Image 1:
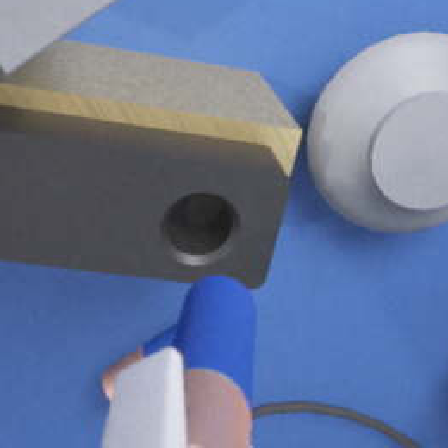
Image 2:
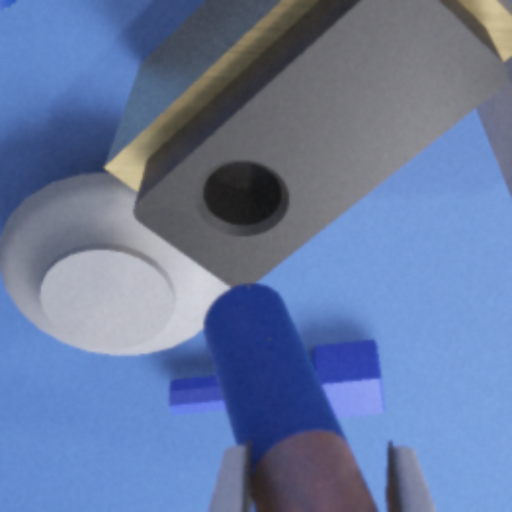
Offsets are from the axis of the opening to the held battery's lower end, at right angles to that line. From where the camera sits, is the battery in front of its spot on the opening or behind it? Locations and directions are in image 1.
in front

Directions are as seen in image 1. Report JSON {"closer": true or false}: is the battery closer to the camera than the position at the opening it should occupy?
{"closer": true}

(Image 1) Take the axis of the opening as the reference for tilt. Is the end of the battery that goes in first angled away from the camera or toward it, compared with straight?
away

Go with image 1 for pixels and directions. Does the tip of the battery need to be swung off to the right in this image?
No.

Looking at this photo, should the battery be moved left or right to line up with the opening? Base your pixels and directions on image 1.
It should be moved right.
